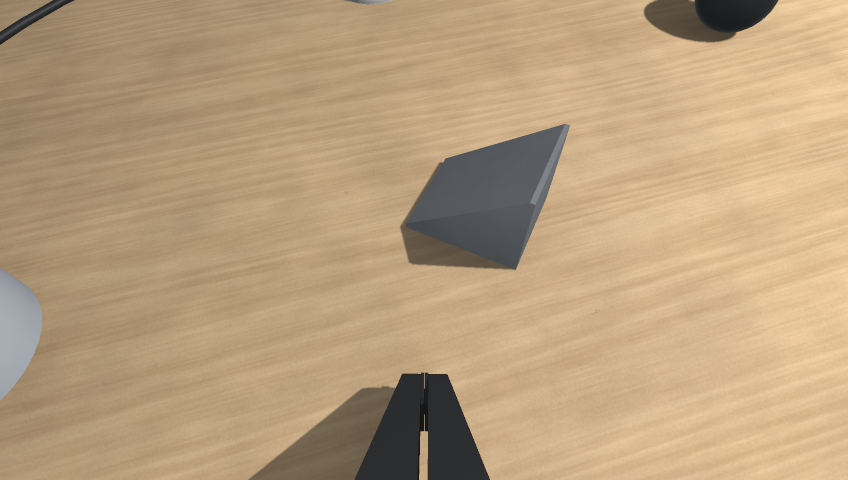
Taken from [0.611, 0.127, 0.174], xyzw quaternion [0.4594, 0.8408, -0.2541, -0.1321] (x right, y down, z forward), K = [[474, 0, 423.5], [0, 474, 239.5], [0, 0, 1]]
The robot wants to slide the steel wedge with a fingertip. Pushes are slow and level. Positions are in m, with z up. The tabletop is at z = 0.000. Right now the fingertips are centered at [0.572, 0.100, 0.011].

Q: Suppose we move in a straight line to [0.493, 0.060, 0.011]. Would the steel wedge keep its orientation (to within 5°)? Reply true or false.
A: false

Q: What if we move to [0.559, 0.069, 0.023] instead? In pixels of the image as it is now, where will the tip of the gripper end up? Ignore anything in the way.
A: [371, 295]

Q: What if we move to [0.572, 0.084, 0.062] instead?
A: [372, 295]
